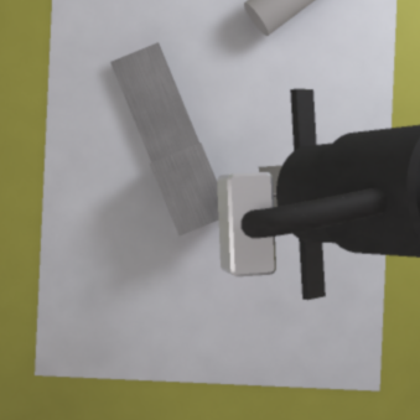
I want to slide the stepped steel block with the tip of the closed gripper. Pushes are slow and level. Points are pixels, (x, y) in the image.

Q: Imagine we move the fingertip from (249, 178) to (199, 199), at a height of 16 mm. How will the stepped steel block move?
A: It slides, and turns clockwise by about 15° (seen from above).

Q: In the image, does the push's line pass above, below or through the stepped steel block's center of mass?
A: Below it

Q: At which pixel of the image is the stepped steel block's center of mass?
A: (181, 168)

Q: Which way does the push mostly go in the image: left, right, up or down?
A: left
